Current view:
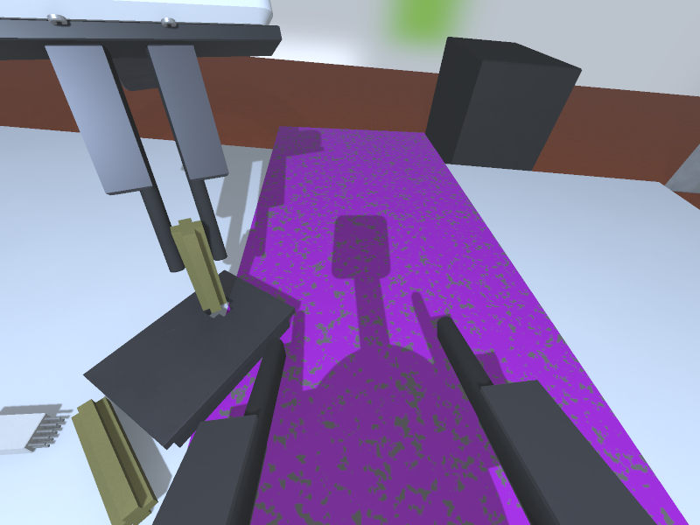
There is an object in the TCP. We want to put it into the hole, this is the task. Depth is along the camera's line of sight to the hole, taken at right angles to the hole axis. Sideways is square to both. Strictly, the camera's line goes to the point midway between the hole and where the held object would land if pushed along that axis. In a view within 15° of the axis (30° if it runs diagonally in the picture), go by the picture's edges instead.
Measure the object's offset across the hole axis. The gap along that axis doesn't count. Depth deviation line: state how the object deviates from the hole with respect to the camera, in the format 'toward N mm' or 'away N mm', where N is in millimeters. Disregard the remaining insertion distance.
away 3.4 mm
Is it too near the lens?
No
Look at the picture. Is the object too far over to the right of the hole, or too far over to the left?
left
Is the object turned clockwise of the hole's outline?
Yes.
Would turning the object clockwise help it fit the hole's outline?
No.
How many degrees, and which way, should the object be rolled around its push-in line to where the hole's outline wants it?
31° counterclockwise.
